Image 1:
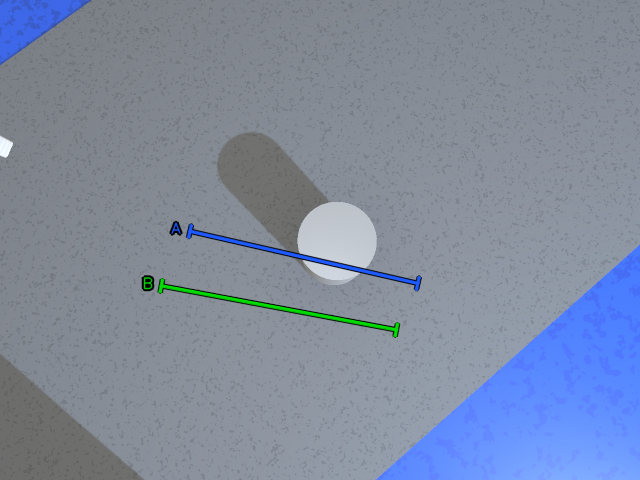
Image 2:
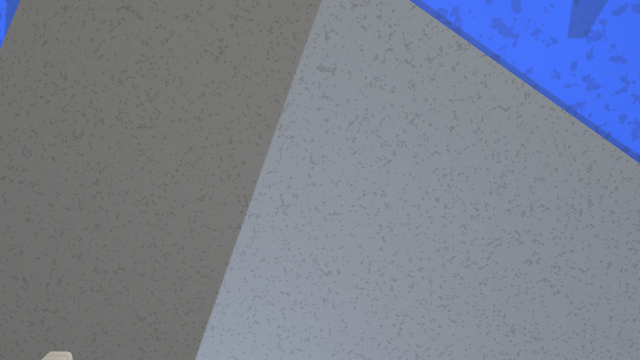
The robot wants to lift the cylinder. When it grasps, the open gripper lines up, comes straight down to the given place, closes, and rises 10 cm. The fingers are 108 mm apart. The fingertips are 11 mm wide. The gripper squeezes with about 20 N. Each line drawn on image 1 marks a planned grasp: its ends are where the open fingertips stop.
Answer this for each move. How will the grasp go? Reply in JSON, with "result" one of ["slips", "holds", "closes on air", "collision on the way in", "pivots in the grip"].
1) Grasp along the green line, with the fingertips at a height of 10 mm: {"result": "closes on air"}
